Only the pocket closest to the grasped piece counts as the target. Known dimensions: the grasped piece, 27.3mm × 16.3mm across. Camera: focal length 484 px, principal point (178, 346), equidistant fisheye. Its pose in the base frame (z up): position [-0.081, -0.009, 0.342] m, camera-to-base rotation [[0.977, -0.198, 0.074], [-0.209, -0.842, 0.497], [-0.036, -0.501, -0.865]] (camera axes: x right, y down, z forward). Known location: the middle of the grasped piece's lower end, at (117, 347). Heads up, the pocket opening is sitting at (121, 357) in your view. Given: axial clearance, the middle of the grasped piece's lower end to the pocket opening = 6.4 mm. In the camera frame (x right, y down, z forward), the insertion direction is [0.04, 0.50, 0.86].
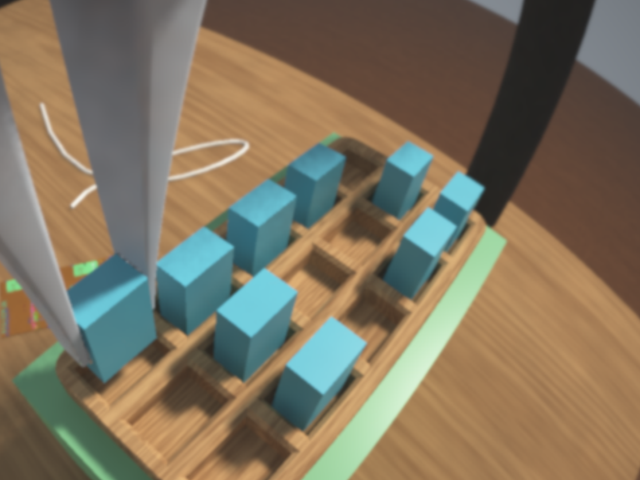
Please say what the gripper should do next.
It's lined up and straight, so push it straight in.
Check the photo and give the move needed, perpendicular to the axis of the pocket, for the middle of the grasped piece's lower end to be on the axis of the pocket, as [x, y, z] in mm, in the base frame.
[0.7, -1.2, 0.0]
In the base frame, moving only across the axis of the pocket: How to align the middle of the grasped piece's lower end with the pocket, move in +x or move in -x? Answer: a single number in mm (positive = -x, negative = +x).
-0.7
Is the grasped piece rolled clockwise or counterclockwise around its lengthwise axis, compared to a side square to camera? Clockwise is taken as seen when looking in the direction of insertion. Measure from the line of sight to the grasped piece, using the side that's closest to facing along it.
counterclockwise
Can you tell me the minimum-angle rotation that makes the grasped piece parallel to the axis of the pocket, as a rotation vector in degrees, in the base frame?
[0, 0, 0]
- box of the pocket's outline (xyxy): [72, 316, 170, 403]
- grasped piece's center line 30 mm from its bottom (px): (104, 303)
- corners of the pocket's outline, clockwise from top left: (72, 366), (133, 316), (170, 348), (109, 403)
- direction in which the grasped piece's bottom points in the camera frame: [0.04, 0.50, 0.87]
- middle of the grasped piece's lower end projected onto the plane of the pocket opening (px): (119, 355)
